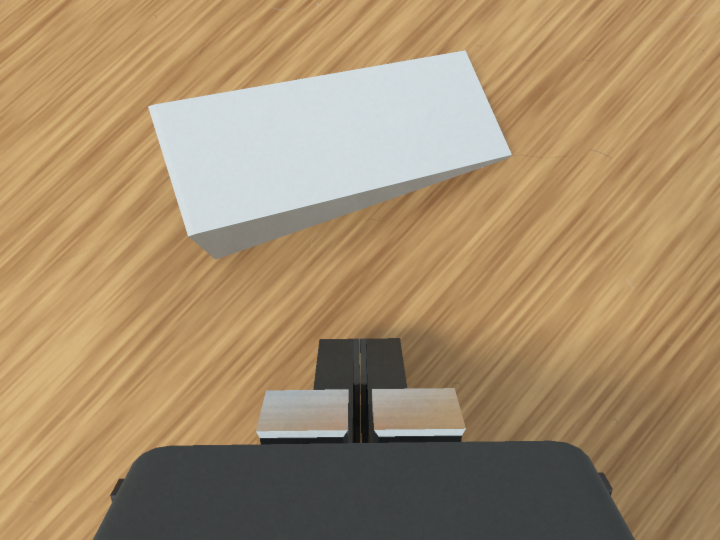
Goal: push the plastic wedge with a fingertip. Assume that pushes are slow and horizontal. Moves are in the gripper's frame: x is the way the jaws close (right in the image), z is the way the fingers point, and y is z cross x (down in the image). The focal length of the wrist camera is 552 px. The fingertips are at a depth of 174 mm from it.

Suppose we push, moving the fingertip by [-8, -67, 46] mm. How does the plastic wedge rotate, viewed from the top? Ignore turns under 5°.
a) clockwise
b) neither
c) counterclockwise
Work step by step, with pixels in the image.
The push goes from [360, 369] to [335, 129].
In the image, it goes mostly up.
The center of mass is at [301, 154]. Projected to the push's height, it's at [300, 150].
The push's line passes right of the center of mass.
Pushing up, right of the center of mass, turns it counterclockwise.
Answer: c

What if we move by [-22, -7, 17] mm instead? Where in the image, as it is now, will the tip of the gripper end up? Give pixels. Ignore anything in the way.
[294, 325]
